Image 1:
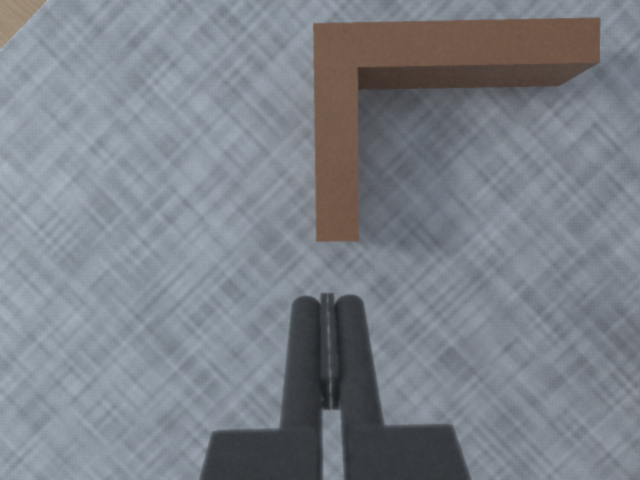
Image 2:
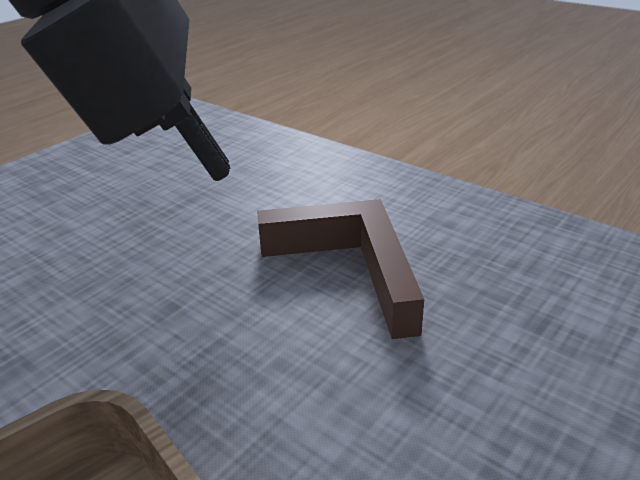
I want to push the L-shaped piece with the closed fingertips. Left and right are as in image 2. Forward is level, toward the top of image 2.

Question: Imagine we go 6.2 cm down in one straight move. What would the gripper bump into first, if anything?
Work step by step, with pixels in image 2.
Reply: Path of the gripper's tip: [222, 171] to [233, 259]
Height above the table: 5.4 cm to -0.8 cm
After 5.3 cm, a finger hits the table at [225, 249].
Answer: The table
